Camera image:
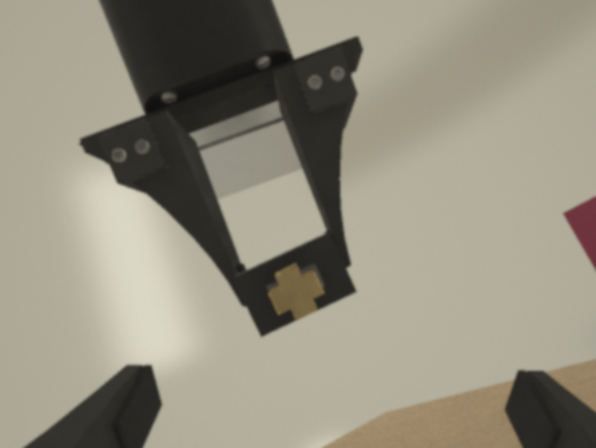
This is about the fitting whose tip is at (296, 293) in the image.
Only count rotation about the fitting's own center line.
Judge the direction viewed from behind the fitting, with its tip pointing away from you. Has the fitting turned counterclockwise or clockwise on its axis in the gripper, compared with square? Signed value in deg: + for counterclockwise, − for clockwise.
-4
